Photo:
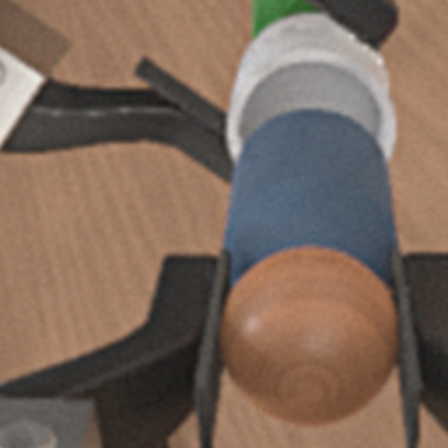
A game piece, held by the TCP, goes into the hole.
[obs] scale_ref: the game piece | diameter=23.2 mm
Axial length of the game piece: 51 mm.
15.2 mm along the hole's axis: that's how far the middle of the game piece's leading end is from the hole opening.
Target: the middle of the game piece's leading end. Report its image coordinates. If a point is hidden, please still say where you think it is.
[311, 179]

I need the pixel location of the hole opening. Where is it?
[311, 131]

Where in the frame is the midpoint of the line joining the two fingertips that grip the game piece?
[310, 277]

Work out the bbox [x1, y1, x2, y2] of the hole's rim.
[238, 61, 384, 197]

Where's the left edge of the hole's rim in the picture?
[238, 129]

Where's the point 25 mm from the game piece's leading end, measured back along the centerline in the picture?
[310, 266]

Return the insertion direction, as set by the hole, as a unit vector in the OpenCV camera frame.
[0.00, -0.37, 0.93]

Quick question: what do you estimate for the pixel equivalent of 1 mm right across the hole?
6.2

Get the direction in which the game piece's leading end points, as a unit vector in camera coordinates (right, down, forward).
[-0.01, -0.43, 0.90]

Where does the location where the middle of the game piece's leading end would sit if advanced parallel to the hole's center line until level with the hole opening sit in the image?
[312, 142]

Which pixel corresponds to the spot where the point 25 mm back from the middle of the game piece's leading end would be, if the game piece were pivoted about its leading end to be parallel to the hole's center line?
[310, 255]

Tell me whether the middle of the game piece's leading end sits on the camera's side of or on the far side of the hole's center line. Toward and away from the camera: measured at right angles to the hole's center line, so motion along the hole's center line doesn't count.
Far side

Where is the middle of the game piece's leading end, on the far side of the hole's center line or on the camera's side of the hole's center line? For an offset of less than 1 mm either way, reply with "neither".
Far side

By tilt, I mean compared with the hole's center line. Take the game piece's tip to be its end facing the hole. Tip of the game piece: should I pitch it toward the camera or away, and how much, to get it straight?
Away, 4°

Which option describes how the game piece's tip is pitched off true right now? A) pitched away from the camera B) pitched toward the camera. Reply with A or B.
B

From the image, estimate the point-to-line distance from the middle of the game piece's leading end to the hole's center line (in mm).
1.9
